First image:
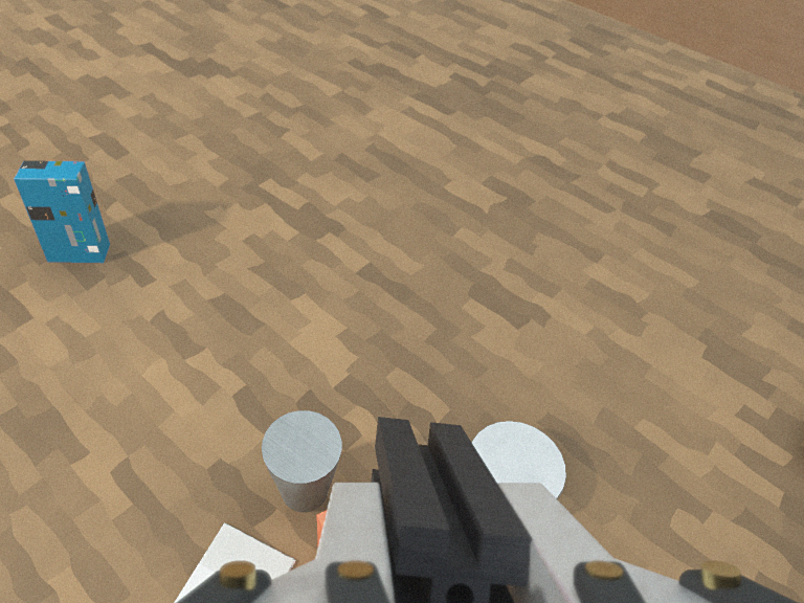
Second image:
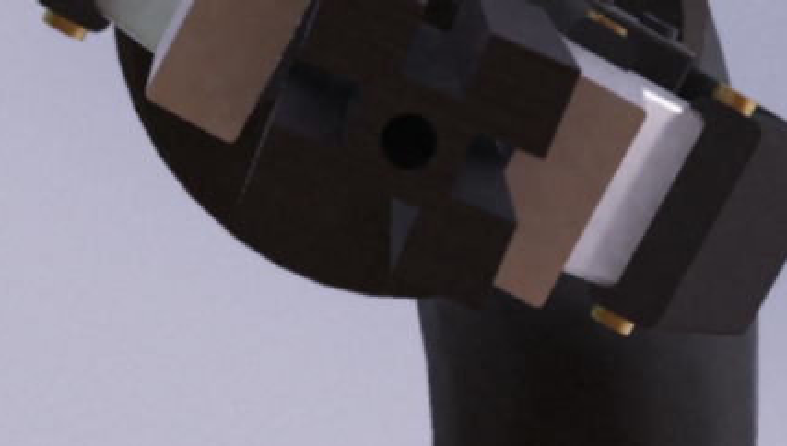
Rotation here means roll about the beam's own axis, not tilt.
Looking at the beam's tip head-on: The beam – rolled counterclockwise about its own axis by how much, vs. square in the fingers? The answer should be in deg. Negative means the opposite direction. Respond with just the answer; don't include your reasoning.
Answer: +6
